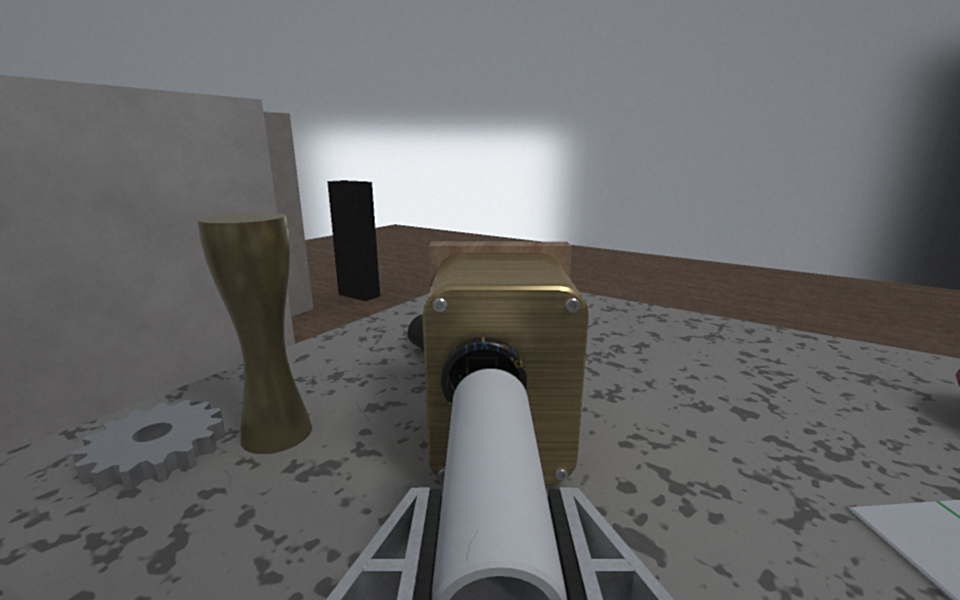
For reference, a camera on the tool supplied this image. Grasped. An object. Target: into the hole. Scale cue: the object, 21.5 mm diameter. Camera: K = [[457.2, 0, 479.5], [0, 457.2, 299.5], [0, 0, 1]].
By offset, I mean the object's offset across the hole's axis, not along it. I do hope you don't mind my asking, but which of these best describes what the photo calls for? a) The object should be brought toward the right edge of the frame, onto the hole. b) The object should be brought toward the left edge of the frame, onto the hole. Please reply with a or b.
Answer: b
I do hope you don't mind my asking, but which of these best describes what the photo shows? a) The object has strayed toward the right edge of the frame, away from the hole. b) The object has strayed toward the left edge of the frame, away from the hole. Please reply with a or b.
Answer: a
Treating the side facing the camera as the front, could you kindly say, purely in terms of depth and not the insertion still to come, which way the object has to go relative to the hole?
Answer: Toward the front
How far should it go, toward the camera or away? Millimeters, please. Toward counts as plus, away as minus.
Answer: +1 mm
